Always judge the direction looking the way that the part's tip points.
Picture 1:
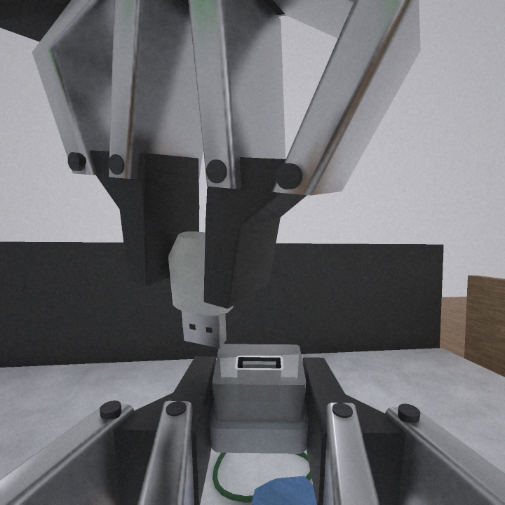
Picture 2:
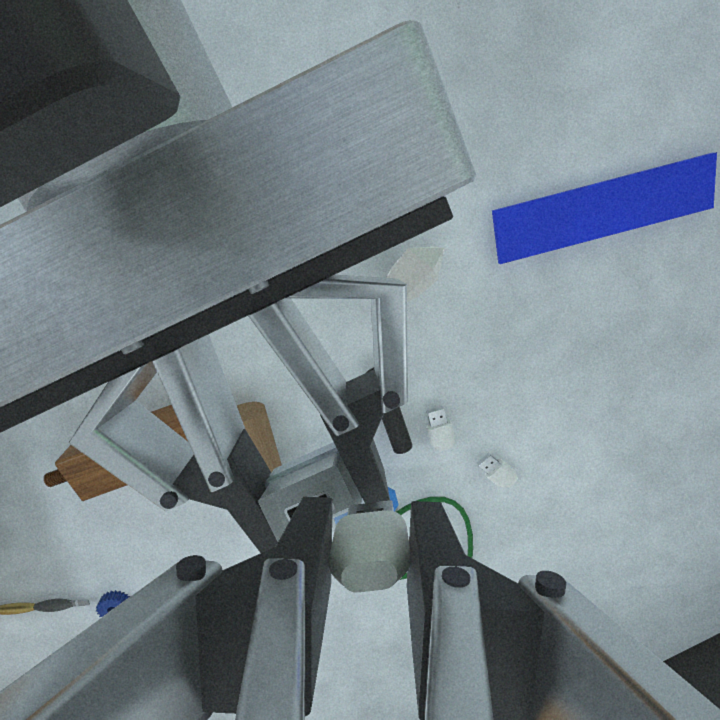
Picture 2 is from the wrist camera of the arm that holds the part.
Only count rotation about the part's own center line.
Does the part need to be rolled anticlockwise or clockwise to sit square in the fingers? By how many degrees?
Clockwise, 9°
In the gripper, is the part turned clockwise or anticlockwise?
Anticlockwise
